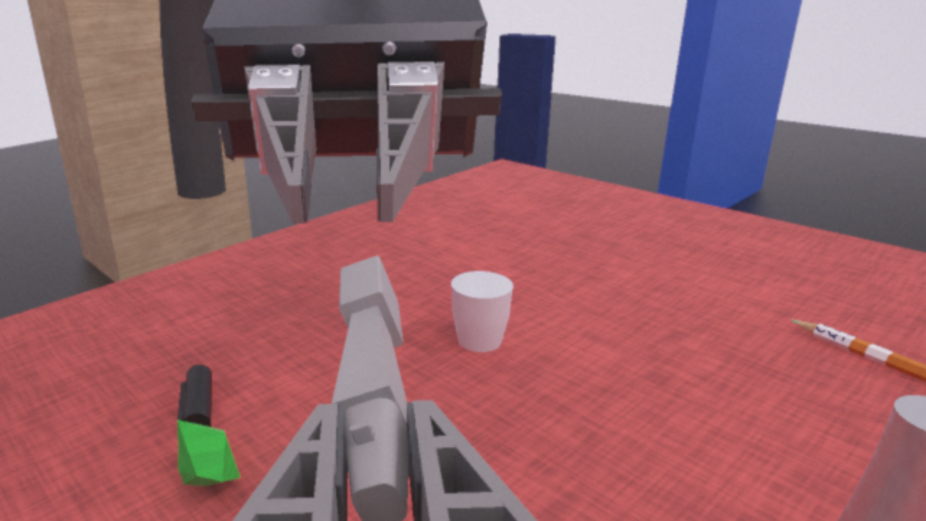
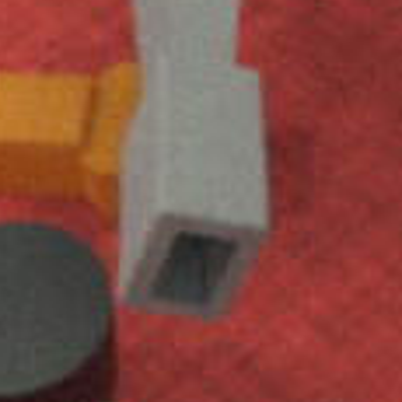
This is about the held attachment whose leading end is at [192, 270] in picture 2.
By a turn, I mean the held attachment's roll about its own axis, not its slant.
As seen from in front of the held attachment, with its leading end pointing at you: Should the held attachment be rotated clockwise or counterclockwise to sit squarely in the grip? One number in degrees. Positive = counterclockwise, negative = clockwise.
+19

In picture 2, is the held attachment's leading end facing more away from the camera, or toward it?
toward

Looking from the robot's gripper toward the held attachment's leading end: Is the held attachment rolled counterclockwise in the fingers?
yes
